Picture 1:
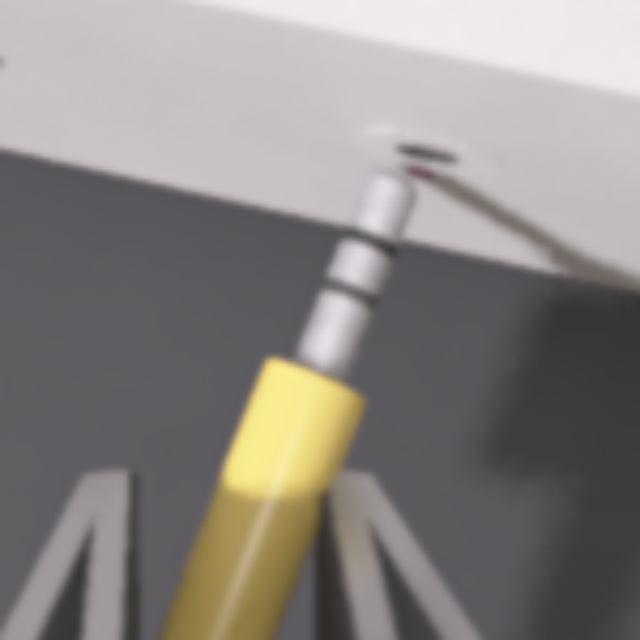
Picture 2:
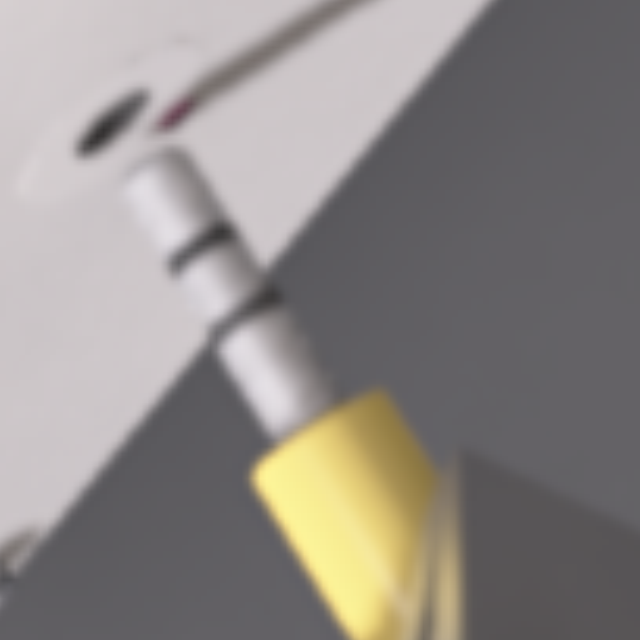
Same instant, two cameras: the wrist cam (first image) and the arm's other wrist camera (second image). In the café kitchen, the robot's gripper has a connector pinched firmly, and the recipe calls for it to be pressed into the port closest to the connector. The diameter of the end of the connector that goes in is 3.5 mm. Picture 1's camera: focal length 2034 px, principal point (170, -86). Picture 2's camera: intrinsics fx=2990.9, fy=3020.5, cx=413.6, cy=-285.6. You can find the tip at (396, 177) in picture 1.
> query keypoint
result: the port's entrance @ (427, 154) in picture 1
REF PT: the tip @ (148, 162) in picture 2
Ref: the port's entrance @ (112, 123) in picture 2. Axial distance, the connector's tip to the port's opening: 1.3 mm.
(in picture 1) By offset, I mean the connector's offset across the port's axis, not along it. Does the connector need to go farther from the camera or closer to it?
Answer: Closer to the camera, by 3.0 mm.
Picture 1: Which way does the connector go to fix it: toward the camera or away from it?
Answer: Toward the camera, 3.0 mm.
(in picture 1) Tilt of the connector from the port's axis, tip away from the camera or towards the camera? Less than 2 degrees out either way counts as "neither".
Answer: neither
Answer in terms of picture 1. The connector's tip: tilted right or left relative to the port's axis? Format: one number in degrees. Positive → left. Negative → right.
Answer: -10
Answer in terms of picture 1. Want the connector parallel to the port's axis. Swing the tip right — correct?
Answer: No
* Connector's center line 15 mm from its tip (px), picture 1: (310, 395)
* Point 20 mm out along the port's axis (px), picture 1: (364, 471)
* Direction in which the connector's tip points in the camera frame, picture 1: [0.39, -0.88, 0.28]
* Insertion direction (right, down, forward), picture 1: [0.23, -0.92, 0.30]
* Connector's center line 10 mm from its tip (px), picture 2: (269, 354)
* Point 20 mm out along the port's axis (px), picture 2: (414, 474)
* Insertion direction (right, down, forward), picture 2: [-0.66, -0.67, 0.36]
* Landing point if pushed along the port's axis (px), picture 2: (130, 141)
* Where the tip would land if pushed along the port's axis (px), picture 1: (399, 158)
